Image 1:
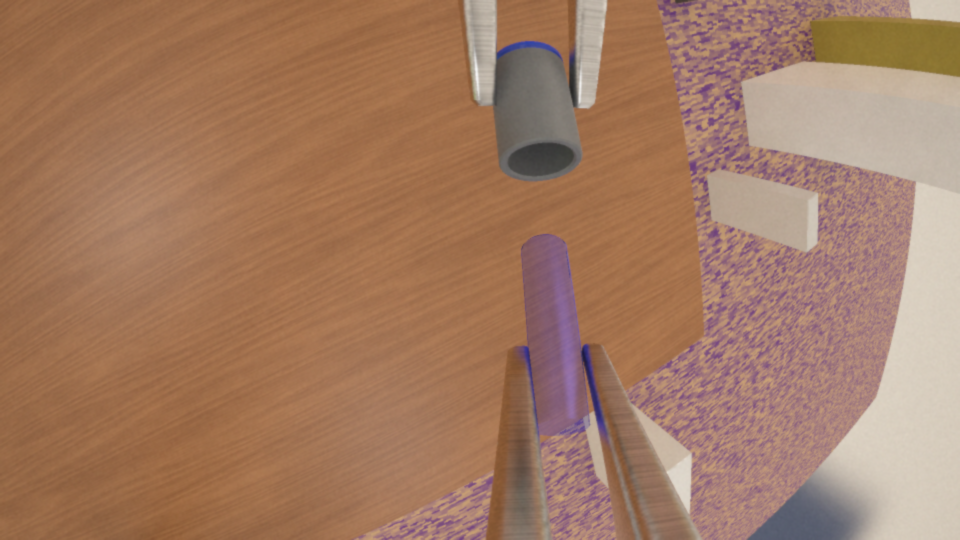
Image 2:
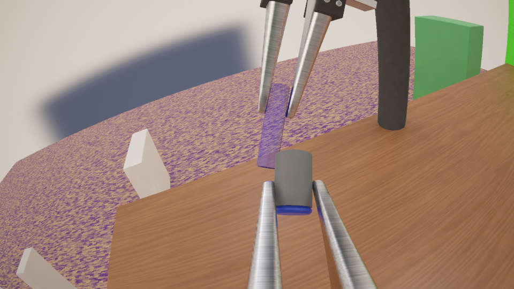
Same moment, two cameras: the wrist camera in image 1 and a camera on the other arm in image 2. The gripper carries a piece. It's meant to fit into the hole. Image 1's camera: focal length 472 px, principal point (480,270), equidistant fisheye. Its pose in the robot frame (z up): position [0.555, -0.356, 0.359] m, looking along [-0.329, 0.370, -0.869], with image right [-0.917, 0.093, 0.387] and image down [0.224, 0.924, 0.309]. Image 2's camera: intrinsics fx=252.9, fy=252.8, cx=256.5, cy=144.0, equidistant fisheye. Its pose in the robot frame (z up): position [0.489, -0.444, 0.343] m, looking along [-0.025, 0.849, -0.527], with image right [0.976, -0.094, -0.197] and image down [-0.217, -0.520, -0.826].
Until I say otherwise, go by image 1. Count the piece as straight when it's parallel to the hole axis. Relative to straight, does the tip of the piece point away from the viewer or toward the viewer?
away
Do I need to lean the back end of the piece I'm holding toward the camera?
No.
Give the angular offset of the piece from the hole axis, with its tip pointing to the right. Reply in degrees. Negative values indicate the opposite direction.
-0.1
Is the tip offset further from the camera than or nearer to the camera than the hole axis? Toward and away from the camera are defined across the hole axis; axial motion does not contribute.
further
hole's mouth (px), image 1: (541,162)
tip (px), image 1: (543,247)
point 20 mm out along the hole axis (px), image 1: (552,244)
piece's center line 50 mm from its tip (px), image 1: (559,399)
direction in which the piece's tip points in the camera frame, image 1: [-0.01, -0.80, 0.60]
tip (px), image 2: (266,167)
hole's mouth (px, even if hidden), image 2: (293,155)
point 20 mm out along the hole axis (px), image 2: (293,120)
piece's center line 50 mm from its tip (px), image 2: (278,96)
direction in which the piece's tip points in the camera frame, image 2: [-0.16, 0.99, -0.02]
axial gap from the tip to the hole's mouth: 4.3 mm
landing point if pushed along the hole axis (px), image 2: (266,173)
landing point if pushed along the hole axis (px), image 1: (542,235)
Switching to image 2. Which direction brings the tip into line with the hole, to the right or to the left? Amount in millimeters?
right, 15.8 mm
